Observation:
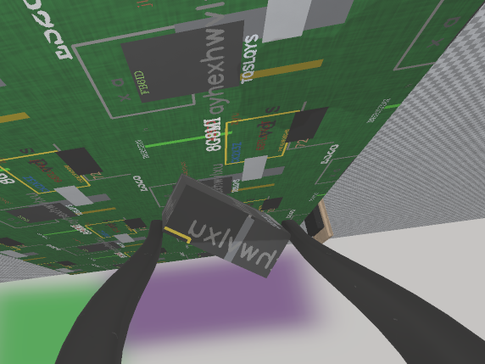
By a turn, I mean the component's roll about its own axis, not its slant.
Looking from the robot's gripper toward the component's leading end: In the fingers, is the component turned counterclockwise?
No
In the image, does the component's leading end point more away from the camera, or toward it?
Away
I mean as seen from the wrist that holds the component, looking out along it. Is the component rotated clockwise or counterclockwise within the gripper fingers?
Clockwise
